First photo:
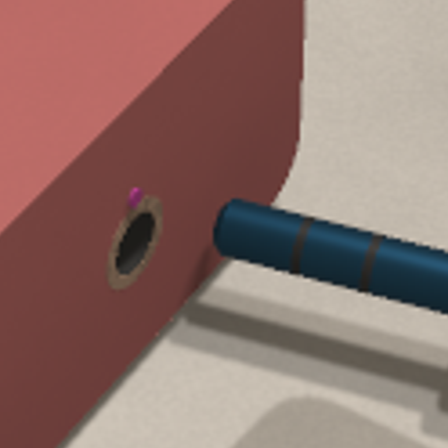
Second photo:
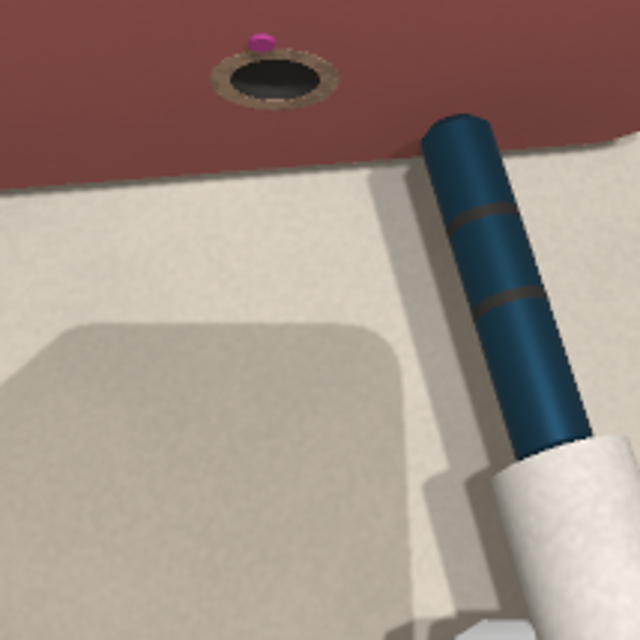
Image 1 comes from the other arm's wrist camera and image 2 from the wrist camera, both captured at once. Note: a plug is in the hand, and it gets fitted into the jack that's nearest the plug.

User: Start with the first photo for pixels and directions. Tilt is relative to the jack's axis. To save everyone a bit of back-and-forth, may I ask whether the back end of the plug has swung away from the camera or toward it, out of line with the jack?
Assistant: Away
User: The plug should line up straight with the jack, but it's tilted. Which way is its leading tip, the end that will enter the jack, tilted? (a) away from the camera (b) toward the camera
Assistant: b
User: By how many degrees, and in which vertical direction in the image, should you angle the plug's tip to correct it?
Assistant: 9° up
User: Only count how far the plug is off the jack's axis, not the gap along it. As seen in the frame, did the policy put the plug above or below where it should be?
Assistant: Above
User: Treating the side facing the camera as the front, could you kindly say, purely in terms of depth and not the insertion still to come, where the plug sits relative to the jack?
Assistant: Behind it
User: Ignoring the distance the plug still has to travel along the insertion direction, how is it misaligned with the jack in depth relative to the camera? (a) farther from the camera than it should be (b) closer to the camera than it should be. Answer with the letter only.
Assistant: a
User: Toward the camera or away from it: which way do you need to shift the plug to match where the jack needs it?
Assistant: Toward
